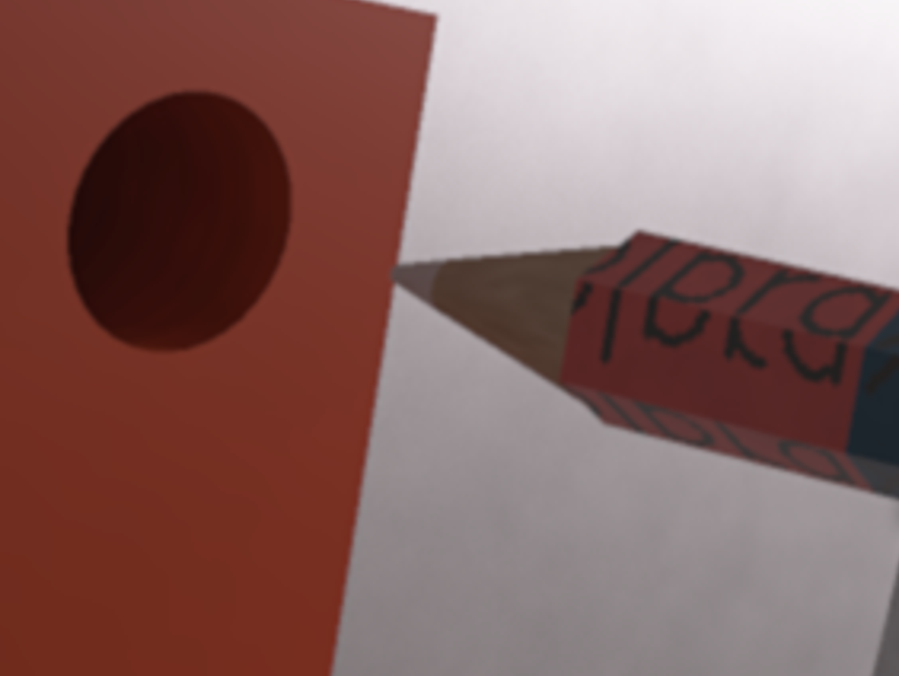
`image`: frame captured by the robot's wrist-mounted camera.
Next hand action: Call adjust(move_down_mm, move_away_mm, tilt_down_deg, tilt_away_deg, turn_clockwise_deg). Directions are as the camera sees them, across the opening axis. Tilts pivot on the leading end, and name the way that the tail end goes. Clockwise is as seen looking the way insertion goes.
adjust(0.0, 0.0, 0, 0, 0)
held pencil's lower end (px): (397, 273)
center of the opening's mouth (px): (187, 222)
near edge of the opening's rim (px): (73, 195)
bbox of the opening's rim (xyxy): [66, 90, 292, 352]
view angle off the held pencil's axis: 51 degrees
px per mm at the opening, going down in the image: 22.7
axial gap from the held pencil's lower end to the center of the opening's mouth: 10.9 mm
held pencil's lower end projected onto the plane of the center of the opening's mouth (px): (187, 222)
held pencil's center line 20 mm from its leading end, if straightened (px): (815, 374)
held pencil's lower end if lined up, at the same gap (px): (397, 273)
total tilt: 0 degrees
